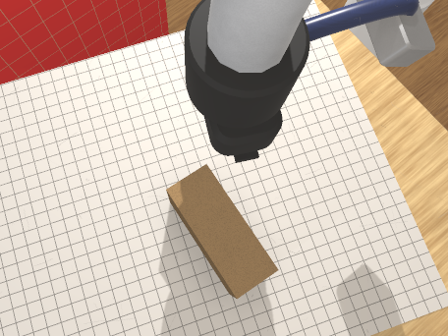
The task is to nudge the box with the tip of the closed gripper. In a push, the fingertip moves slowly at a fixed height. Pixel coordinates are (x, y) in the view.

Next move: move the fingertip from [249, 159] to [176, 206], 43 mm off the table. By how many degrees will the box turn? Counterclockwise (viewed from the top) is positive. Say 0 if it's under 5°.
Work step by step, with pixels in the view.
In the view, it goes mostly left.
The center of mass is at [218, 232].
The push's line passes above the center of mass.
Pushing left, above the center of mass, turns it counterclockwise.
Answer: 42
